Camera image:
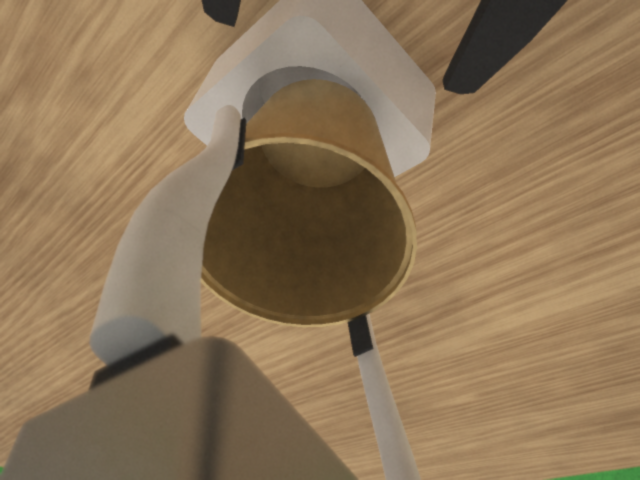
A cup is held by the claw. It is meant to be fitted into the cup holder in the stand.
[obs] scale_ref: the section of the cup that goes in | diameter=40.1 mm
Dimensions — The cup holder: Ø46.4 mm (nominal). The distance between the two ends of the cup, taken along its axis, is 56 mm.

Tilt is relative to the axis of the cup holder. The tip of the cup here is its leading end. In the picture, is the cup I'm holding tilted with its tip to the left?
Yes

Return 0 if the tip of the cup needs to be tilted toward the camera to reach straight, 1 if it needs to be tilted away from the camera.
0

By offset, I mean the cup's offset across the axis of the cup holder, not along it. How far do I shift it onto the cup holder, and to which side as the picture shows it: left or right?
4.4 mm to the left

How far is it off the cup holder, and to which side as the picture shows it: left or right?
4.4 mm to the right

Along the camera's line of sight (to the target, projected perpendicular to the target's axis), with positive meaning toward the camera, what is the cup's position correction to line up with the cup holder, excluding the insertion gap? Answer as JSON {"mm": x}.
{"mm": -4.5}
